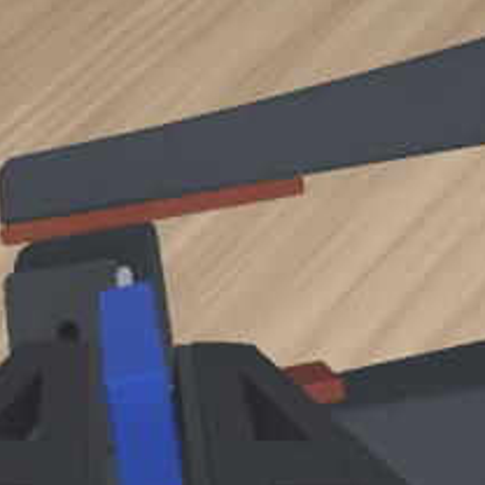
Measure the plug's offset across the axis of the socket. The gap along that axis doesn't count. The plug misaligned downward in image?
No
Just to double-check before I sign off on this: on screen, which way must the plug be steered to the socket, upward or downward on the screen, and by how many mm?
Downward, 5.4 mm
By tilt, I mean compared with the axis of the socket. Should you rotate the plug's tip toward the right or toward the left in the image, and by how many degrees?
Toward the right, 10°
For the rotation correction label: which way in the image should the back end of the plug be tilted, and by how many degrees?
Left, 10°
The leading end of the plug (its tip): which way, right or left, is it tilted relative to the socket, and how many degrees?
Left, 10°
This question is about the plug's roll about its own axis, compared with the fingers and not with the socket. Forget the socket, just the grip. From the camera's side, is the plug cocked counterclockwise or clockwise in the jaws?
counterclockwise
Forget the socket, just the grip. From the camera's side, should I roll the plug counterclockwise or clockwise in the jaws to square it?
clockwise
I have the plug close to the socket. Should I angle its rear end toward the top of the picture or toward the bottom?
Top
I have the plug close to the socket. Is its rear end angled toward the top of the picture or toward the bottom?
Bottom
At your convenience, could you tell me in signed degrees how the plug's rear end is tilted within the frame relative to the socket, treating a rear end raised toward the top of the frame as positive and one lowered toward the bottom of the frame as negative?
-13°
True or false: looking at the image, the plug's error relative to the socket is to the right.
True
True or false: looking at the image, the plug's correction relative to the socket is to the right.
False
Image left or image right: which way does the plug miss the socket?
Image right
